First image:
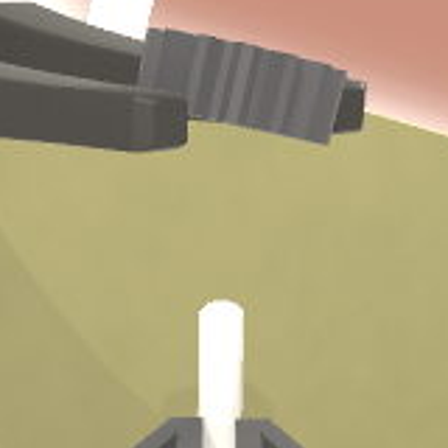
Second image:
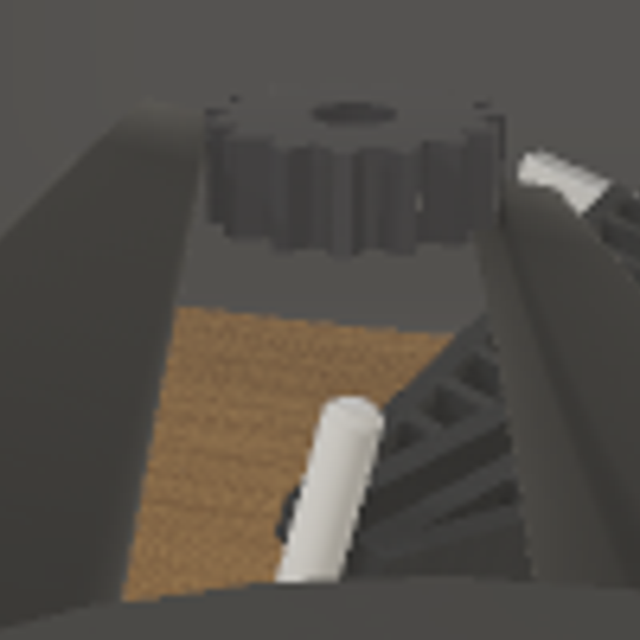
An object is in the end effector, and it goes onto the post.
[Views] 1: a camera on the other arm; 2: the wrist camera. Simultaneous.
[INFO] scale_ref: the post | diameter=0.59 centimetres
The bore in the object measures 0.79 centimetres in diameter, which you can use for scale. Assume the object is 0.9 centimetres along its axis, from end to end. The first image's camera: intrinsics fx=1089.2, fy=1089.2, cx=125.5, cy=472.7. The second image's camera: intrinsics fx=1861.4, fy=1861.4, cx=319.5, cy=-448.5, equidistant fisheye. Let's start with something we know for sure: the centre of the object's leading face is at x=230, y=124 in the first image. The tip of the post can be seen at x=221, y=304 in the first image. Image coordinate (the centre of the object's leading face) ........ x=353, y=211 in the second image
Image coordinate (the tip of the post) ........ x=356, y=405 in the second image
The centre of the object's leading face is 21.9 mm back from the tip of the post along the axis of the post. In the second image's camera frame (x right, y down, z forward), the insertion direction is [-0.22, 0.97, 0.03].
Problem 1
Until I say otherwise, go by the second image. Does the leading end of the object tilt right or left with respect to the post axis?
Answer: Right

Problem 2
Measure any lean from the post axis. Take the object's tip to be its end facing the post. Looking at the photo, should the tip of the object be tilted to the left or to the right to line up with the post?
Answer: To the left.

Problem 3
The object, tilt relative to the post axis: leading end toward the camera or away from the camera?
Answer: Toward

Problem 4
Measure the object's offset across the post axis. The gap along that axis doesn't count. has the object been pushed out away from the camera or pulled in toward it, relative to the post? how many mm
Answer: pulled in toward the camera, 6 mm

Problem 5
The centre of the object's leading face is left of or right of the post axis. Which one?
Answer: Left

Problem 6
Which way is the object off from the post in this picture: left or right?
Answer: left
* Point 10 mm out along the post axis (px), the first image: x=223, y=226
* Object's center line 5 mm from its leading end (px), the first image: x=239, y=83
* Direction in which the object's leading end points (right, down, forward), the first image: [-0.21, 0.93, 0.31]
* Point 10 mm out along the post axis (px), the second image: x=381, y=314
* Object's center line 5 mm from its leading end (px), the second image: x=353, y=157
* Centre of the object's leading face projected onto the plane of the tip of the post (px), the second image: x=298, y=421
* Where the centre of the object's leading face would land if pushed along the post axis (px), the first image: x=226, y=291
